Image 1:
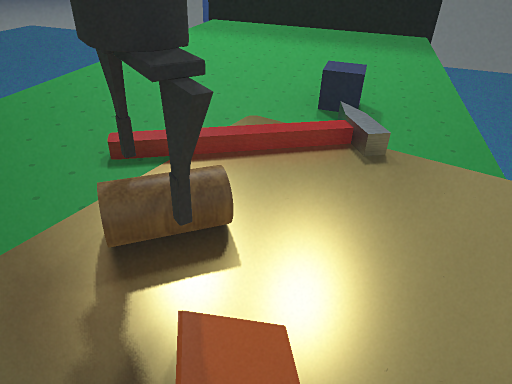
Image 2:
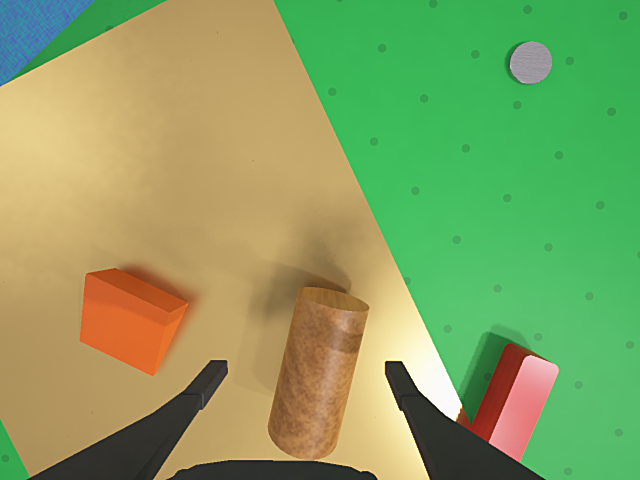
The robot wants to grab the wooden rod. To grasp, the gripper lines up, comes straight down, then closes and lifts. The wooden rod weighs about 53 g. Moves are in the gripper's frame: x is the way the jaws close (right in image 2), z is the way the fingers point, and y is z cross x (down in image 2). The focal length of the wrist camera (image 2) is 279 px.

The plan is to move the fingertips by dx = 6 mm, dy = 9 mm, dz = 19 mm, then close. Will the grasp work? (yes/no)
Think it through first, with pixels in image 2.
Open fingertips: [252, 365] and [388, 365]
Their height above the table: 21 mm
Way in: clear.
The fingers overlap it by 18 mm from their tips.
Width at the pads: 40 mm
Once gripped, the pads press on it about 15° from head-on.
Weight: about 53 g
Center of mass: [318, 364], 0 mm horizontally from the middle of where it's gripped
The pads can hold that.
Answer: yes

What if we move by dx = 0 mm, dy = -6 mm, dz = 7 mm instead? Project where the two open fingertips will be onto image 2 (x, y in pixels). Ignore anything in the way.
[232, 347] and [381, 347]

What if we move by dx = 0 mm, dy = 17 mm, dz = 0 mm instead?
[228, 402] and [384, 403]

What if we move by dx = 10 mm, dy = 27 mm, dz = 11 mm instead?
[255, 409] and [399, 410]

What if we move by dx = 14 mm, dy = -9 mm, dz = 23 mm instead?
[267, 330] and [401, 330]

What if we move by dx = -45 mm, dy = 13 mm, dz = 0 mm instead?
[133, 394] and [287, 395]

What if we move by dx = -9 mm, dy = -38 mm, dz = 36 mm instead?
[232, 273] and [355, 273]

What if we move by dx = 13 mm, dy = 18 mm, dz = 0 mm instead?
[257, 405] and [413, 406]
